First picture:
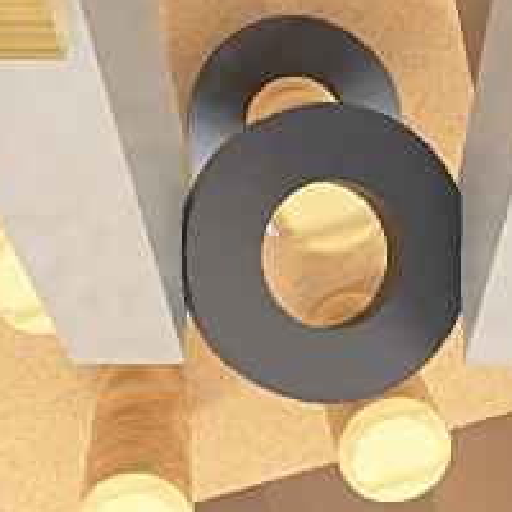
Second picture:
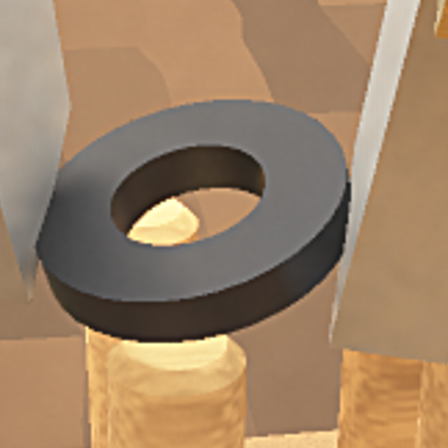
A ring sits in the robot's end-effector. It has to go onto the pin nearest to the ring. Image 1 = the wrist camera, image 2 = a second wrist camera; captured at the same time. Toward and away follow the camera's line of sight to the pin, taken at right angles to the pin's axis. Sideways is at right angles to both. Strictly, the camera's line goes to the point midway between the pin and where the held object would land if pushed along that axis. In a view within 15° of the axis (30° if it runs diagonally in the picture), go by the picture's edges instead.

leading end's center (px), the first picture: (319, 255)
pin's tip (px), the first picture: (328, 199)
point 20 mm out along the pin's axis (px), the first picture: (348, 243)
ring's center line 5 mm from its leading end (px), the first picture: (332, 255)
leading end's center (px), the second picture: (199, 236)
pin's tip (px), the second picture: (175, 343)
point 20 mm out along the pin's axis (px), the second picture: (172, 166)
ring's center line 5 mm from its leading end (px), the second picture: (188, 198)
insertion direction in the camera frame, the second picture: [-0.01, 0.86, 0.51]
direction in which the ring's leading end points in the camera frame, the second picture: [0.20, 0.70, 0.69]
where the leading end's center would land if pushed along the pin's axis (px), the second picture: (200, 328)
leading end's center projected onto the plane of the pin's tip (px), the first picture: (310, 230)
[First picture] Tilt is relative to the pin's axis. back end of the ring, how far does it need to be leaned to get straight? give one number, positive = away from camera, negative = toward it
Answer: +9°
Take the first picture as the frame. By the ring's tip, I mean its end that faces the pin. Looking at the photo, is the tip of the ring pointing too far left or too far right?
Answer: It's pointing too far left.
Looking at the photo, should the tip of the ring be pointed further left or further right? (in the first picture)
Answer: It should be pointed further right.
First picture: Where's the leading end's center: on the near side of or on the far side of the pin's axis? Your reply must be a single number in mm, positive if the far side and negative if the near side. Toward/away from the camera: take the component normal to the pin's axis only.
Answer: 2.7
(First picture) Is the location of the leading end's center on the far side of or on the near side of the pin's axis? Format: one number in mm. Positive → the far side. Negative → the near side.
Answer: 2.7
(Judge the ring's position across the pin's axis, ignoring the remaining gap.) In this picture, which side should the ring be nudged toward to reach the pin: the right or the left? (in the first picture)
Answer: It should be nudged toward the right.
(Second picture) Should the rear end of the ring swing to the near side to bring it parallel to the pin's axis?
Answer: no
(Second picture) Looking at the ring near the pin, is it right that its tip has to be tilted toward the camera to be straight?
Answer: Yes
